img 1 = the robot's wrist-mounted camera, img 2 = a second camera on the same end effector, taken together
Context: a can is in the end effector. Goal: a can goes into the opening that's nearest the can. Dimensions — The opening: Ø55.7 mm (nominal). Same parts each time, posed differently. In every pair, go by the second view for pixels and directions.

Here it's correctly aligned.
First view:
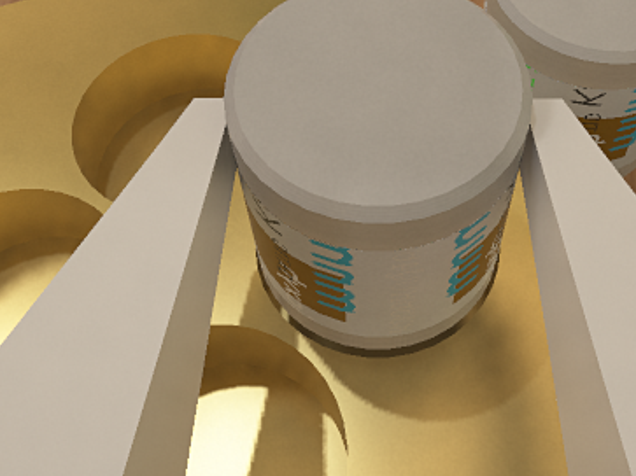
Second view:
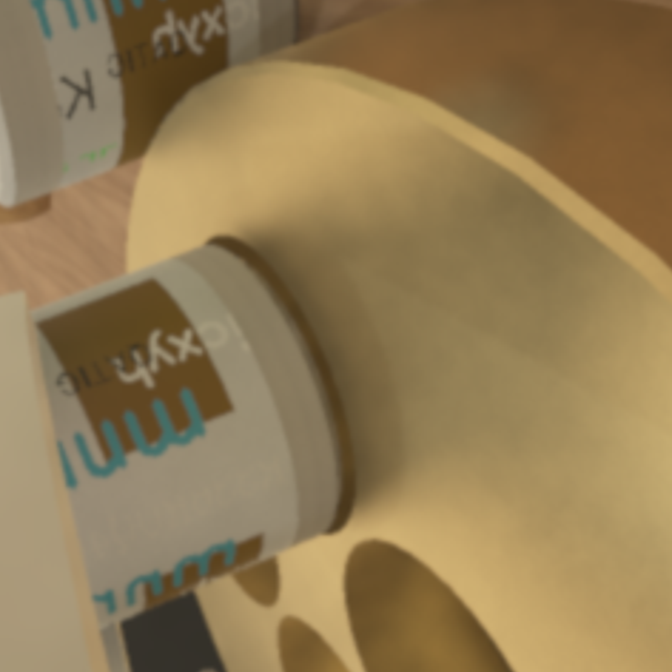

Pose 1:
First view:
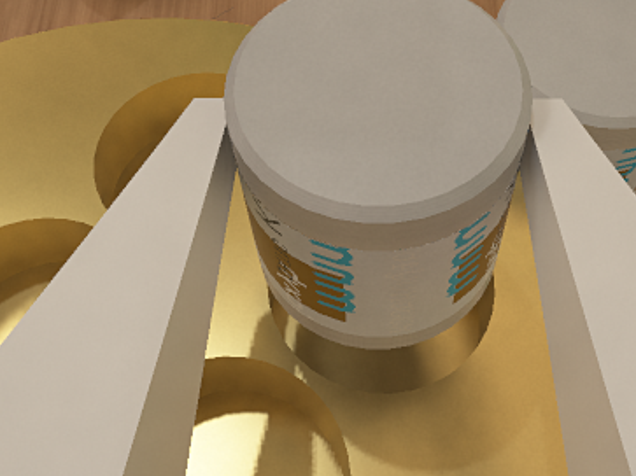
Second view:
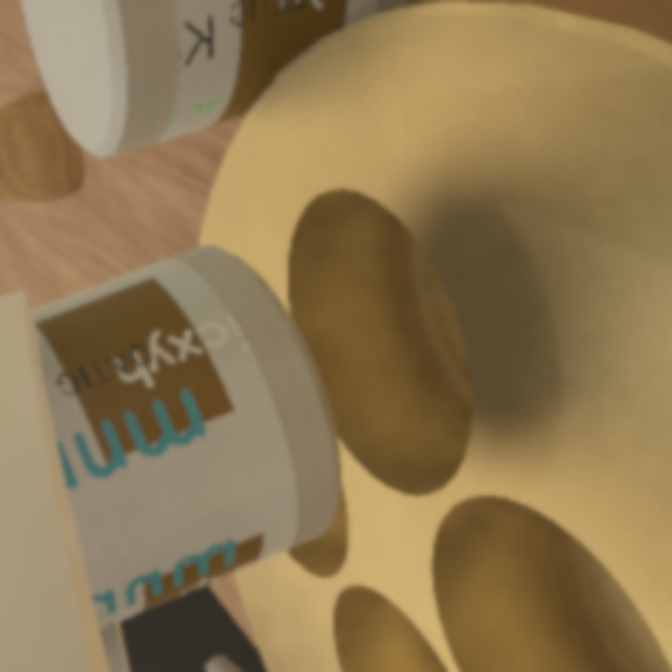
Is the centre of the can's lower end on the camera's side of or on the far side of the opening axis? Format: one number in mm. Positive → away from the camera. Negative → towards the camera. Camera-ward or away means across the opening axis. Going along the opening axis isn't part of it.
2.3
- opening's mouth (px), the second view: (367, 346)
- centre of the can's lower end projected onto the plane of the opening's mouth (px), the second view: (363, 354)
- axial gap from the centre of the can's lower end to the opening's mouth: 19.8 mm

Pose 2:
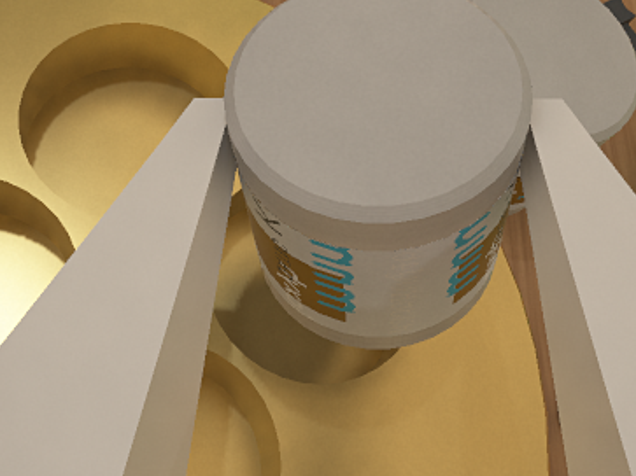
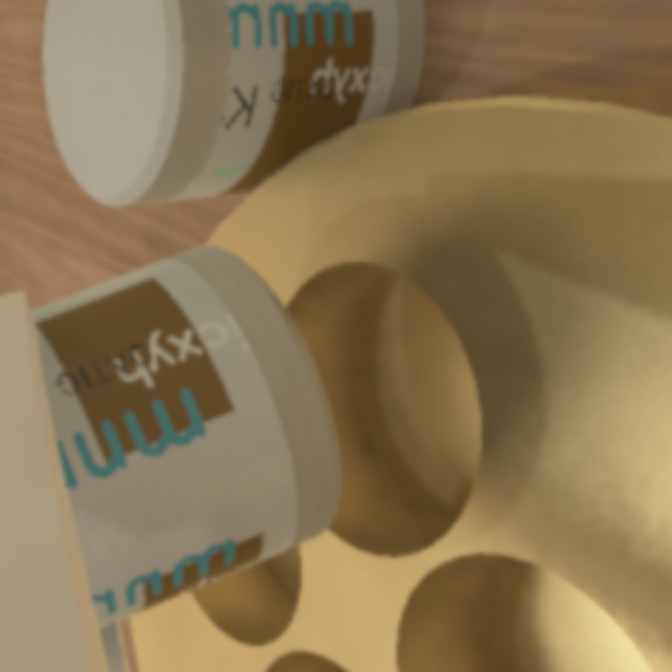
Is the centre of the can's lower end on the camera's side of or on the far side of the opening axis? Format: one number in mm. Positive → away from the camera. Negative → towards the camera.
-3.5
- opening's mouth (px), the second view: (360, 412)
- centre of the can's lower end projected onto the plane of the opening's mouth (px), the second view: (364, 368)
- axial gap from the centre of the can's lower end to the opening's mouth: 22.8 mm

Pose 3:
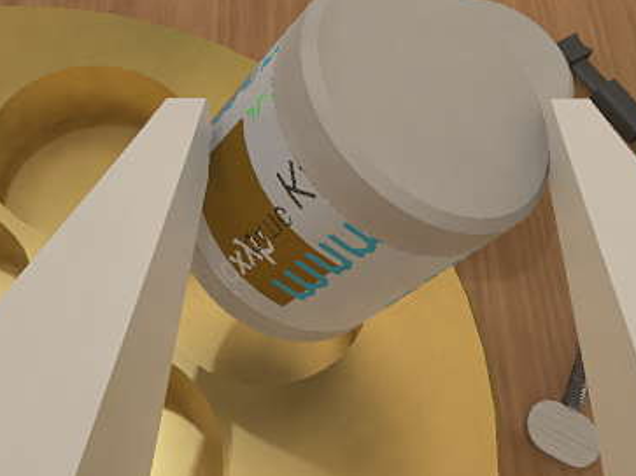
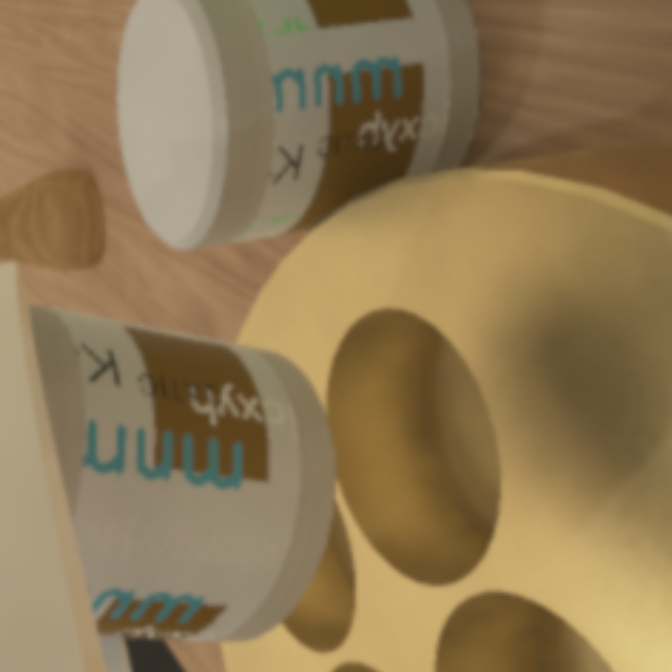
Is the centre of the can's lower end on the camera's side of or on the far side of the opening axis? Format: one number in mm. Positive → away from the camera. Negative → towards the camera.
-3.7
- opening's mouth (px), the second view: (401, 448)
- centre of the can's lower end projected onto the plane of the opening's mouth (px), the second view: (415, 456)
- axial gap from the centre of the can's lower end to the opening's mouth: 36.4 mm

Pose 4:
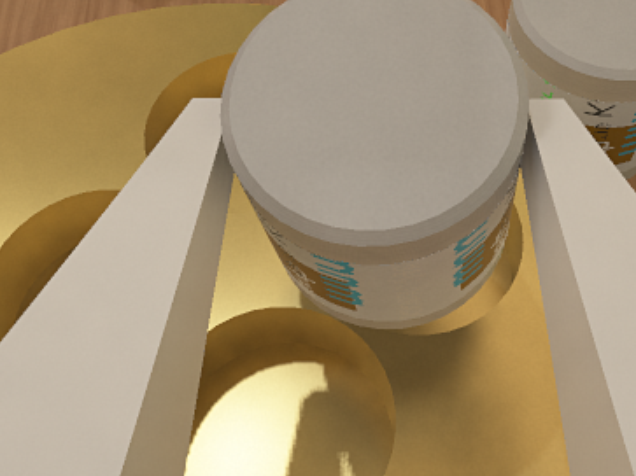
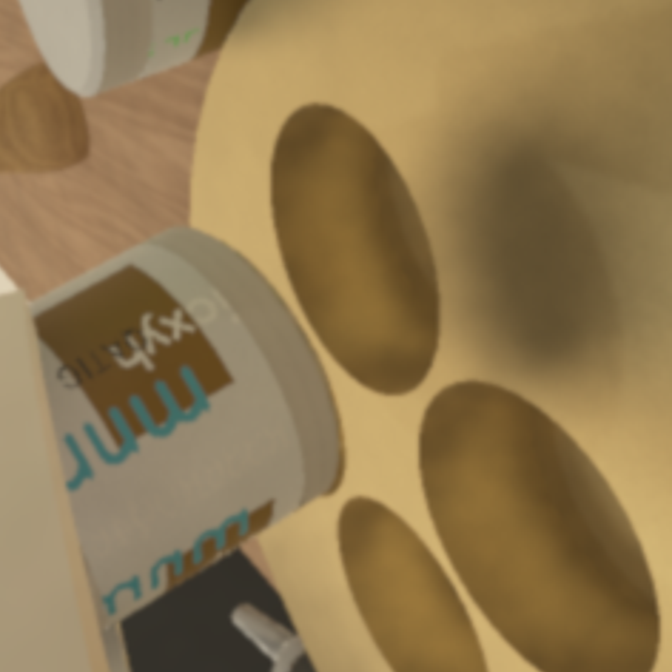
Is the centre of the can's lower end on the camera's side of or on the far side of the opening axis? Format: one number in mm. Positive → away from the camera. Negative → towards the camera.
-3.9
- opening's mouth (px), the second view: (345, 255)
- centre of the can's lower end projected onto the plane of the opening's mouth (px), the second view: (376, 308)
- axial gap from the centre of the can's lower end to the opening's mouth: 26.5 mm

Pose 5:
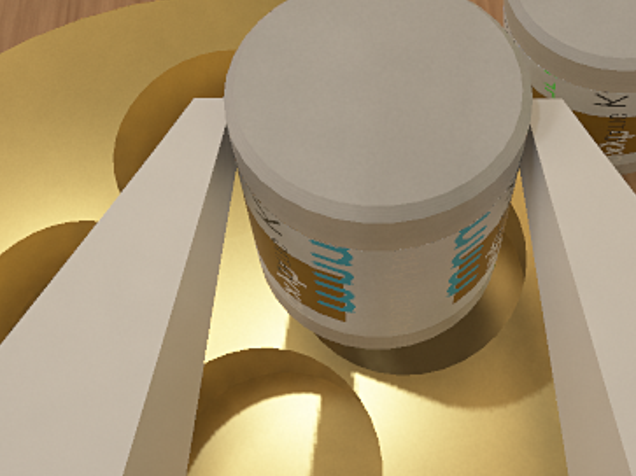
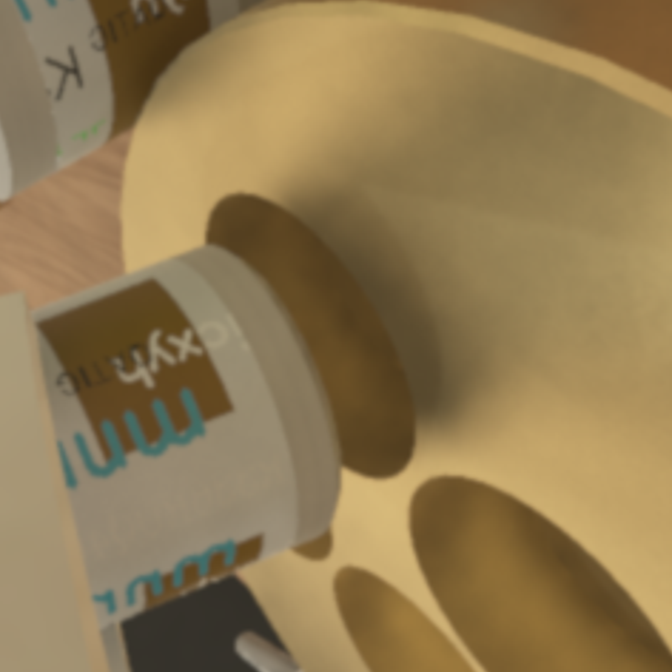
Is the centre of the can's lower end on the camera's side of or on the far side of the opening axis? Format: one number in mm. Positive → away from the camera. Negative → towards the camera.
4.6
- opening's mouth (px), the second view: (300, 341)
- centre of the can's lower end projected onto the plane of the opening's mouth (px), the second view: (302, 364)
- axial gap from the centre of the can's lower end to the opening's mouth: 8.6 mm
